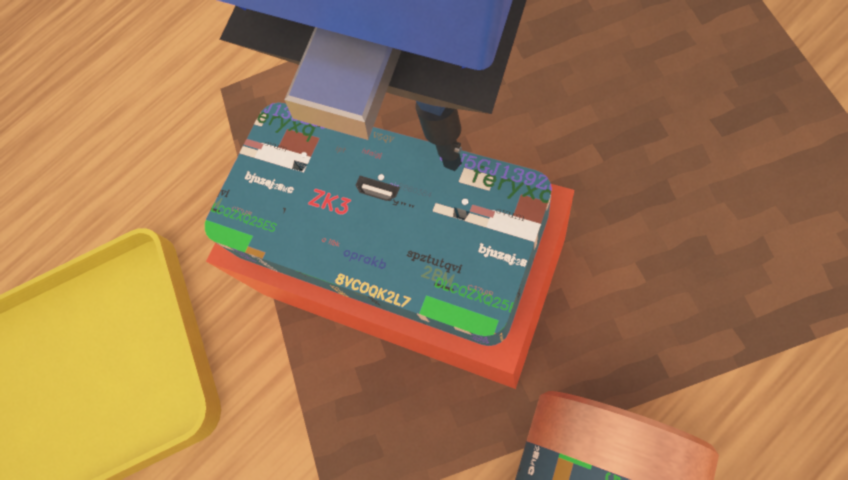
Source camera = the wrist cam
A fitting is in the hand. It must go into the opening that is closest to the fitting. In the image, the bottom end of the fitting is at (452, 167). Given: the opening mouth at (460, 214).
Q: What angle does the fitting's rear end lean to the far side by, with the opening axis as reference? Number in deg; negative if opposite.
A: 5.0

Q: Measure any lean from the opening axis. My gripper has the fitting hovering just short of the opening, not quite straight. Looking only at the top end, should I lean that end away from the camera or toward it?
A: Toward the camera.

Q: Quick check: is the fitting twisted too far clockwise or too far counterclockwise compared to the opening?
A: clockwise

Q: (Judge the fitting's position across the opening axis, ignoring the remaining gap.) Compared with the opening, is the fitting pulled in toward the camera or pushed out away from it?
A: Pushed out

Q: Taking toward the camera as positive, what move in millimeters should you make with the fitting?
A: 7.9 mm
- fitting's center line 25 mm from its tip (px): (439, 118)
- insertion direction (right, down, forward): [0.16, 0.33, 0.93]

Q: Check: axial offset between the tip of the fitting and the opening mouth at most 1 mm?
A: no
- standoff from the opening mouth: 18.7 mm
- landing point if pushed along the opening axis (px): (459, 192)
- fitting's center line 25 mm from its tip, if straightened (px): (441, 125)
